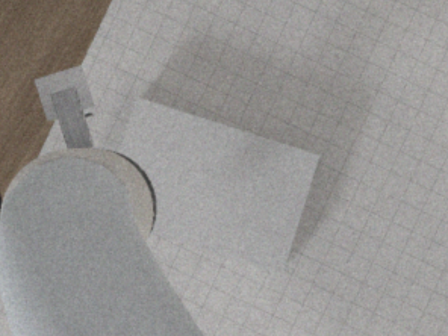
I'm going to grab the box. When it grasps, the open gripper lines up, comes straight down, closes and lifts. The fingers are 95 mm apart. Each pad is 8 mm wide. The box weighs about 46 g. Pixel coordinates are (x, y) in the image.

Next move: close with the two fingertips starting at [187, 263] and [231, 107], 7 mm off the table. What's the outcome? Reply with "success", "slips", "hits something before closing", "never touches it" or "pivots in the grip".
success
